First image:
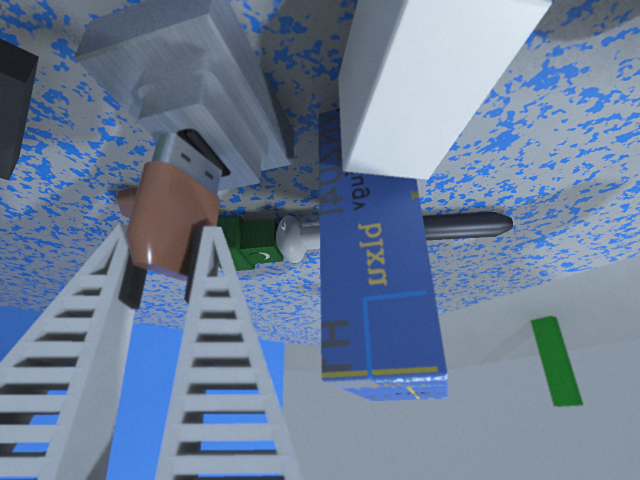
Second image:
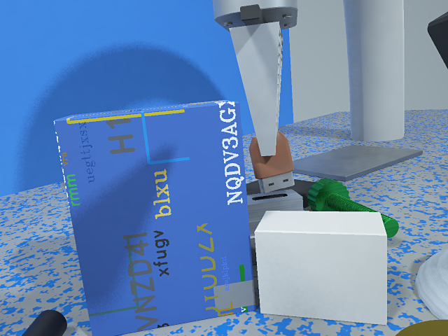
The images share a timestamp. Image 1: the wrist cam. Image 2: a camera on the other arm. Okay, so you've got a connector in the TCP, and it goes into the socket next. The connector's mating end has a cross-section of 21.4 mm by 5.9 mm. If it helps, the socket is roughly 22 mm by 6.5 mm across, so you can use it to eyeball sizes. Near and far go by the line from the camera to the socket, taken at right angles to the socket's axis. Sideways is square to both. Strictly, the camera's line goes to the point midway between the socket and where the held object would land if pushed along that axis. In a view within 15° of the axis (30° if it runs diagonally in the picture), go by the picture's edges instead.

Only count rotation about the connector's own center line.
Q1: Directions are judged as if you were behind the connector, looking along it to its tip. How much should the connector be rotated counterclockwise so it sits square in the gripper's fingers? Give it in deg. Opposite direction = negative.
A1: -26
